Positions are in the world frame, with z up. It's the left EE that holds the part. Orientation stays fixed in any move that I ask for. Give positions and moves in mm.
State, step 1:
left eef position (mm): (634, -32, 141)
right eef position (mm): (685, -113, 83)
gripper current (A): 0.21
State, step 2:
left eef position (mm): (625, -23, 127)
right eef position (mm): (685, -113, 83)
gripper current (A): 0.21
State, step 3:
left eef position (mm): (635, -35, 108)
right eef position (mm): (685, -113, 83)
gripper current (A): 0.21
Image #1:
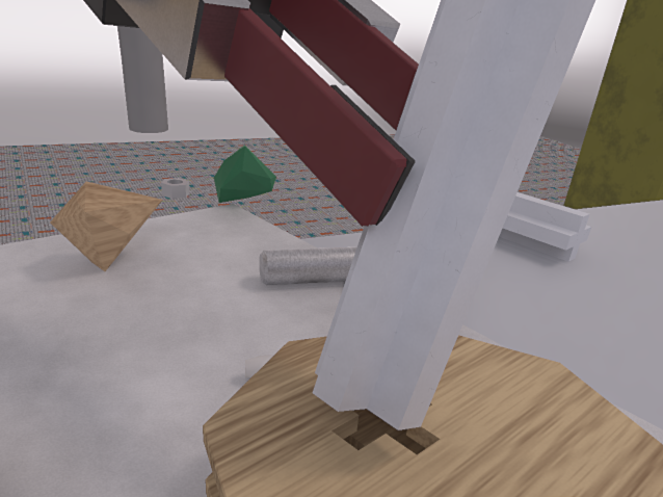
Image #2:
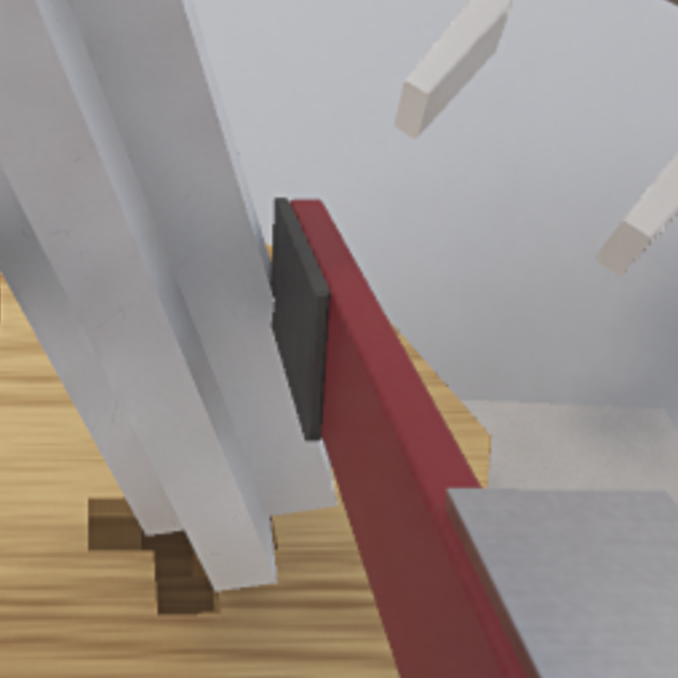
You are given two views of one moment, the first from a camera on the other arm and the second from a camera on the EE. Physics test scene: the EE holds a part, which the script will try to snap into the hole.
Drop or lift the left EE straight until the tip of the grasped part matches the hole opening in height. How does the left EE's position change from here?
(0, 0, -10)
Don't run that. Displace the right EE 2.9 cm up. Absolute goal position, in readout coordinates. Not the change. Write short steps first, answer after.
Now at (685, -113, 83)
Move by (0, 0, 29)
x: 685 + 0 = 685
y: -113 + 0 = -113
z: 83 + 29 = 112
Final answer: (685, -113, 112)
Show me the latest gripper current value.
0.21 A
